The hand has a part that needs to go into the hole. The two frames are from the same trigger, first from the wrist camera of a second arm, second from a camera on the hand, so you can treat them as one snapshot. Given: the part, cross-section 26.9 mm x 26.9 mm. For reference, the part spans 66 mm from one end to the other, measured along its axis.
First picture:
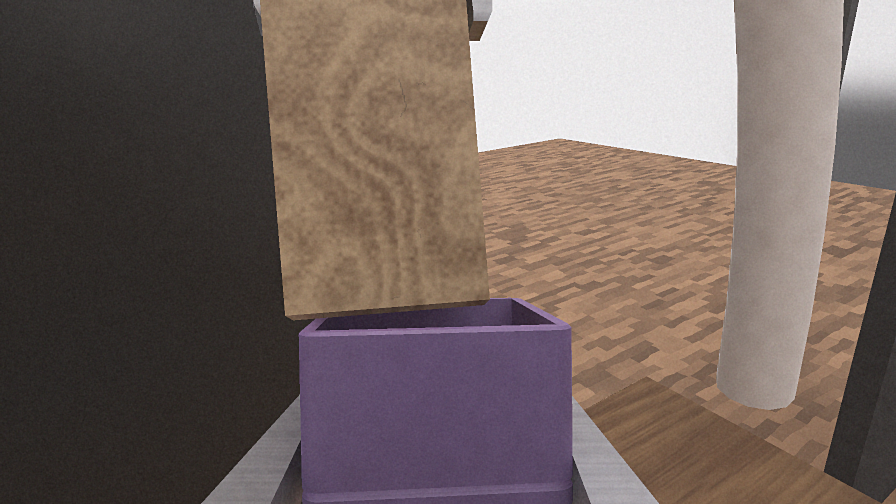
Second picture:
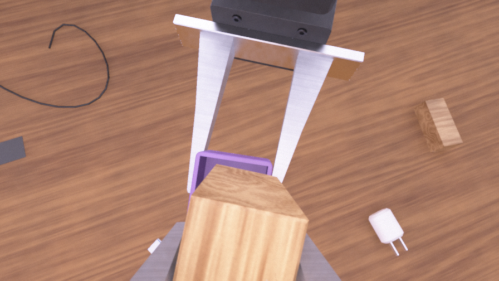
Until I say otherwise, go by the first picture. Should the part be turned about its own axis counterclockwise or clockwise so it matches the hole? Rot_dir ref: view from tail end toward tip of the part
Counterclockwise
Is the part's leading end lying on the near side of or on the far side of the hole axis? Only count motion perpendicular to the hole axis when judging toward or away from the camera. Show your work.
Tip at [397, 303], hole at [432, 311]
Gap along the axis ≈ 1.2 mm
Pushed straight in, it lands at [397, 311]
Its miss has a component of 0.9 px to the far side
Scale that way ≈ 0.85 px/mm
Offset = 0.9 / 0.85 = 1.1 mm
Answer: Far side
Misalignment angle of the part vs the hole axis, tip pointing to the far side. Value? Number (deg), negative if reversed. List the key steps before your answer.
If it were straight, the part would be seen about 83° from end-on
It's seen about 85° from end-on
Its tail end leans 85 - 83 = 2° to the far side, so its tip points to the near side
Answer: -2
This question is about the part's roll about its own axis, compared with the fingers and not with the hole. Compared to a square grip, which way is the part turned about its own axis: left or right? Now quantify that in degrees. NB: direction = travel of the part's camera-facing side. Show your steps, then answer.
Across its tip, its midline runs from [315, 309] to [478, 297]
Square in the fingers, that would run from [313, 311] to [475, 295]
So it's rolled about 12° left
Answer: Left, 12°
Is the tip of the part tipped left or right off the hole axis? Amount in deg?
Right, 4°
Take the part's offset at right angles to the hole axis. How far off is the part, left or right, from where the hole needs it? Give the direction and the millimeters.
5.4 mm left
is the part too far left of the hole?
yes
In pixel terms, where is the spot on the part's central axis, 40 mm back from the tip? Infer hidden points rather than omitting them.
[376, 47]
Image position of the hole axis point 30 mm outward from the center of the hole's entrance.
[429, 116]
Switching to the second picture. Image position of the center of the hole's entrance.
[228, 195]
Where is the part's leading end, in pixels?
[240, 200]
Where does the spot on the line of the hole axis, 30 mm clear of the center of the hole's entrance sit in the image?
[219, 210]
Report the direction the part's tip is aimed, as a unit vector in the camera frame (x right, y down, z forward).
[-0.02, -0.03, 1.00]
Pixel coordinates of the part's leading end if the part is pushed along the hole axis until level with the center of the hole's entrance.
[240, 199]
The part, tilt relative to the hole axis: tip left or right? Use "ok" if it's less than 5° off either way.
ok
